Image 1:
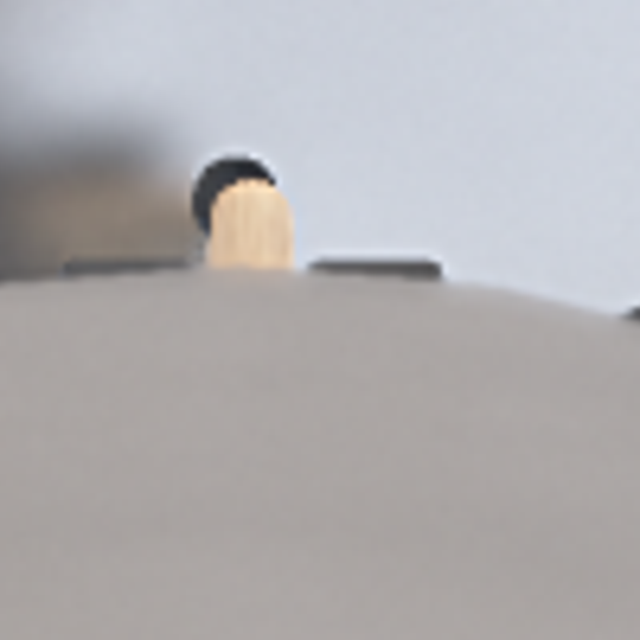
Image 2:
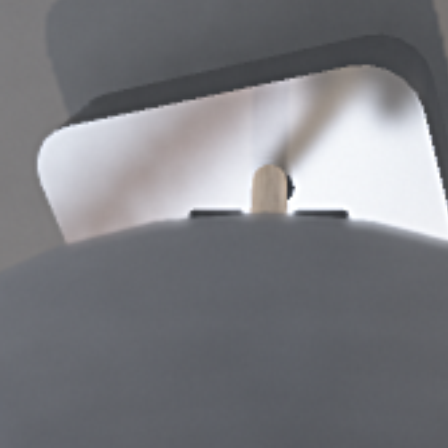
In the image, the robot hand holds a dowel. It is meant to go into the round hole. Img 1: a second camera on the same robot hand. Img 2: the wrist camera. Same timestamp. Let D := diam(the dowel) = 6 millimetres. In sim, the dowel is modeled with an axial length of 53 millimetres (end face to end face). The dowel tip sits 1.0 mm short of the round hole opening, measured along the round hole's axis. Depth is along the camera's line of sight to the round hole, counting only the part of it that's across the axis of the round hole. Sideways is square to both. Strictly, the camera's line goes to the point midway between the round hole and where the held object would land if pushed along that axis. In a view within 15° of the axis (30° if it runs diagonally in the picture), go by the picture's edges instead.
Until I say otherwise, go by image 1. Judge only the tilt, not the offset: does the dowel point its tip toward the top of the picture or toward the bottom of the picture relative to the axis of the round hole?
up

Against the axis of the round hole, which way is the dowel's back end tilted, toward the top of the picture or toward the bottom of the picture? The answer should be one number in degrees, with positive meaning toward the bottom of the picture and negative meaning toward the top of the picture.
15
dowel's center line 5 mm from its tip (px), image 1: [251, 241]
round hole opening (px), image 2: [276, 186]
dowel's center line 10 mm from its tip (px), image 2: [269, 199]
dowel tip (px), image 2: [269, 181]
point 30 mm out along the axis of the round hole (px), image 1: [350, 264]

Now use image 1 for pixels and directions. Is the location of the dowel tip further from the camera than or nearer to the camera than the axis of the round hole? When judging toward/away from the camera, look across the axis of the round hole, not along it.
further

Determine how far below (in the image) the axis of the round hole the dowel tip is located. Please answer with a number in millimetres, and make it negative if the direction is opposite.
1

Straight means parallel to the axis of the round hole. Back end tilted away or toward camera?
toward
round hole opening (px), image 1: [234, 199]
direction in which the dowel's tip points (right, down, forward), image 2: [0.00, -0.29, 0.96]
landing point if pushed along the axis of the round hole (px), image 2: [270, 178]
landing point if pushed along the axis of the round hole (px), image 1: [248, 218]
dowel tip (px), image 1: [252, 220]
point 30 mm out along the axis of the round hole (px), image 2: [228, 276]
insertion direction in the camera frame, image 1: [-0.24, -0.13, 0.96]

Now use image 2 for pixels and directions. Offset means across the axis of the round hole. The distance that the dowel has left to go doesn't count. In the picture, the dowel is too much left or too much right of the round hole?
Too much left

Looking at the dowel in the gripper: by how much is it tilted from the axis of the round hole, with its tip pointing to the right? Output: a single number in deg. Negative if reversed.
-8

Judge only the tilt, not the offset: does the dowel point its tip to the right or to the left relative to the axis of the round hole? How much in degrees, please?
8° left
